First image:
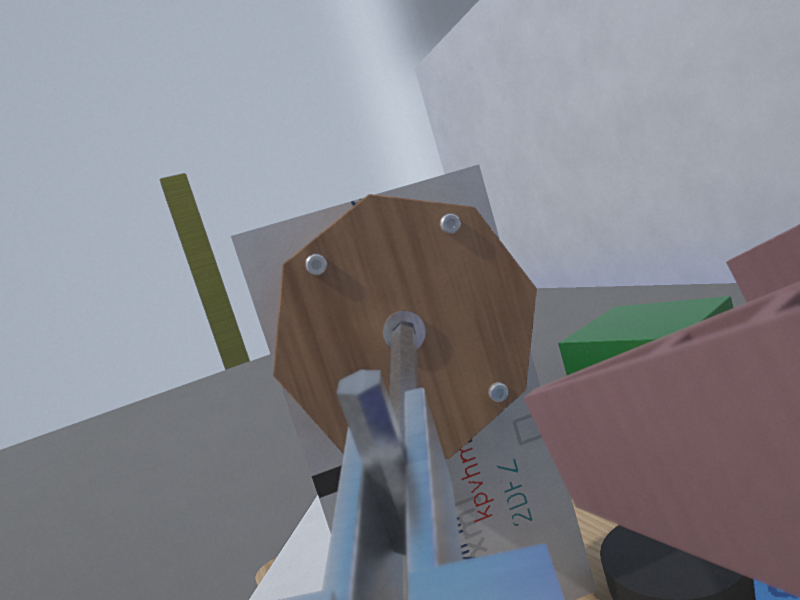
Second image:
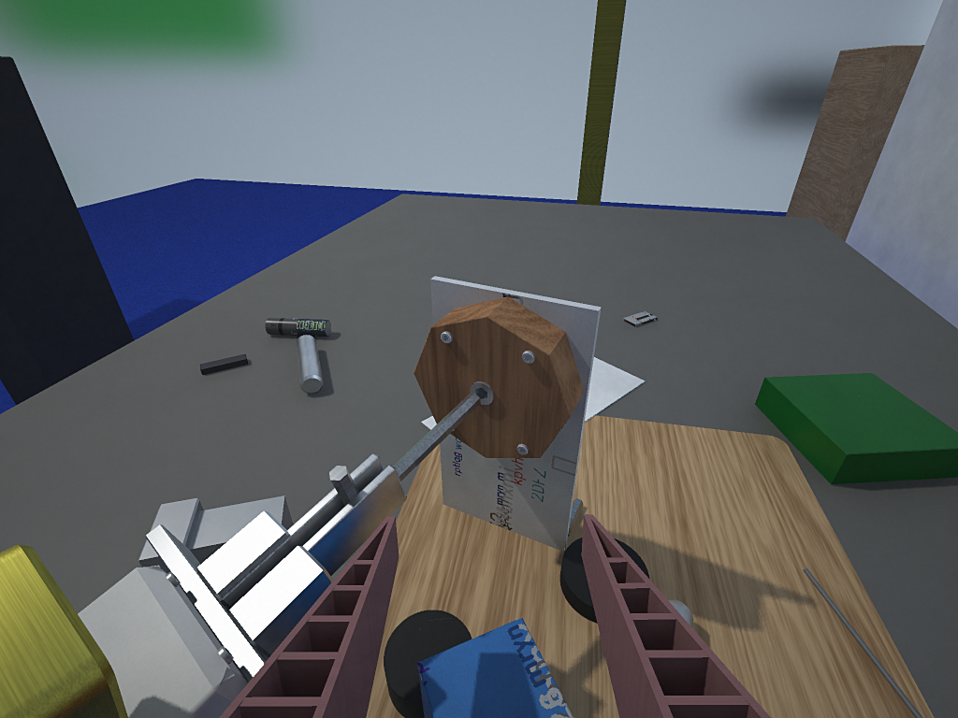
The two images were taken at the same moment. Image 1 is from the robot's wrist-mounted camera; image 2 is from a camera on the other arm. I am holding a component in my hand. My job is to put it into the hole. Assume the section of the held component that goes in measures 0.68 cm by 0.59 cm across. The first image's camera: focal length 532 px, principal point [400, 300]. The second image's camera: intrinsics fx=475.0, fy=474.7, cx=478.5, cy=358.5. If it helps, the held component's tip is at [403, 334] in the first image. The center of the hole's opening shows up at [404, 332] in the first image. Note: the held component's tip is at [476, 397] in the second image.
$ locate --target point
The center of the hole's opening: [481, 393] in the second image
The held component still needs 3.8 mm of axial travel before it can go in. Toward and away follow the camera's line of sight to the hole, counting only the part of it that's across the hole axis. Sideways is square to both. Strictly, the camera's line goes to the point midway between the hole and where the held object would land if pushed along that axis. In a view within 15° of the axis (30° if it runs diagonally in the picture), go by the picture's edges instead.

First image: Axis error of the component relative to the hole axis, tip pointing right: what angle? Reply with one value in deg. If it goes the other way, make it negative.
10
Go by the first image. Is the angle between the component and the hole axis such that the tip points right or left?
Right
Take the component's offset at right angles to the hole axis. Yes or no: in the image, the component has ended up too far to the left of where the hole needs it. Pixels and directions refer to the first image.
Yes
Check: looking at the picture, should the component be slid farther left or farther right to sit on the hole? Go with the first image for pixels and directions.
Farther right
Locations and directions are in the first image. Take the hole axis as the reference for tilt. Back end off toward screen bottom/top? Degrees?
Toward screen bottom, 16°
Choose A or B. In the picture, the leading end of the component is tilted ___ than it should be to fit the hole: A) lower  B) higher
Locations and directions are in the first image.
B
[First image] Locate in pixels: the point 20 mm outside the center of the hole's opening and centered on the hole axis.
[419, 342]
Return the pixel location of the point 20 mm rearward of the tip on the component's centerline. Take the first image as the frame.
[404, 368]
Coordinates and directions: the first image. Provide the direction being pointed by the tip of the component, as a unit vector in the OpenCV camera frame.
[0.00, -0.34, 0.94]
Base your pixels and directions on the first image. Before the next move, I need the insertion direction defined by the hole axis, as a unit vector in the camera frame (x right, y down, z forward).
[-0.17, -0.07, 0.98]
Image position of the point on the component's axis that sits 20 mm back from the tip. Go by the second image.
[446, 425]
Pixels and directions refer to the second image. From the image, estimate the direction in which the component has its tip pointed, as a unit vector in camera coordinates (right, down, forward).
[0.63, -0.57, 0.53]
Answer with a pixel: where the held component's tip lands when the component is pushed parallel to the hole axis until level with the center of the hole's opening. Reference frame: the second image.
[479, 393]
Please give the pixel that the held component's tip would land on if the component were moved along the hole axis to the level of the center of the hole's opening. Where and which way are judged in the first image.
[401, 333]
